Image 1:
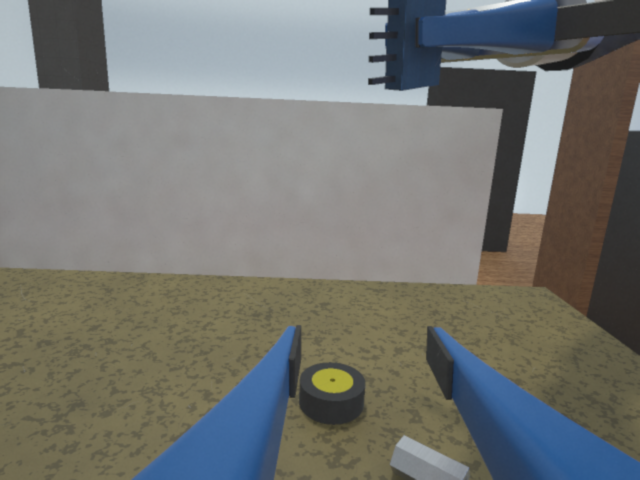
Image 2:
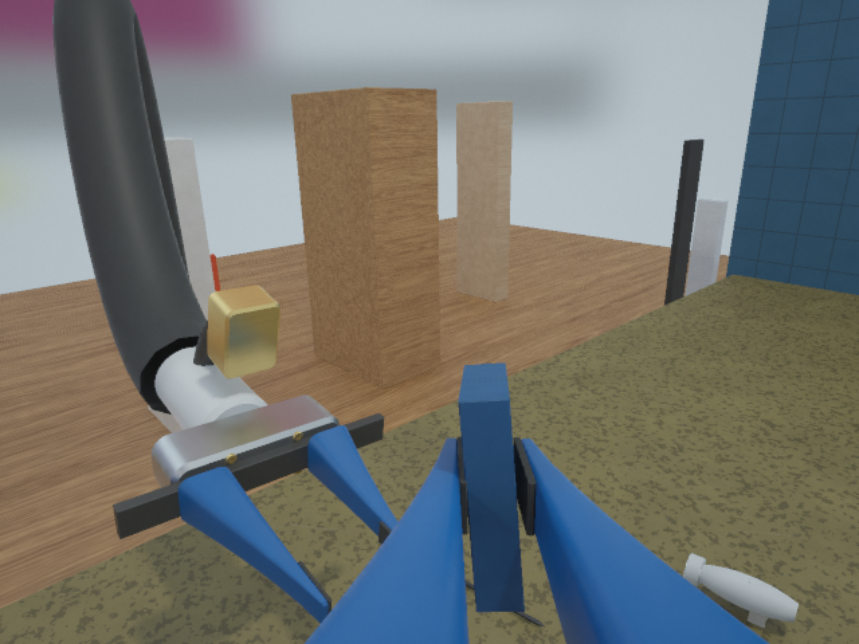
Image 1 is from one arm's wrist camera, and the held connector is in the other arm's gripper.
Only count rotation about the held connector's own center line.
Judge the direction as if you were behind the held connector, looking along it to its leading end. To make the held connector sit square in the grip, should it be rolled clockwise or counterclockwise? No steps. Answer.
Clockwise

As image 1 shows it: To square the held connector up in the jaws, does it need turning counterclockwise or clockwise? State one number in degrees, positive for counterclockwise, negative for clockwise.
5

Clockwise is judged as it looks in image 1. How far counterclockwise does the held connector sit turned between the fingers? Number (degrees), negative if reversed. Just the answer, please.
-5

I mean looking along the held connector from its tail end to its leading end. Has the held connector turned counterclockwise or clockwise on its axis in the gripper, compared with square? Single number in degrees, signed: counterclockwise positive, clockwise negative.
5
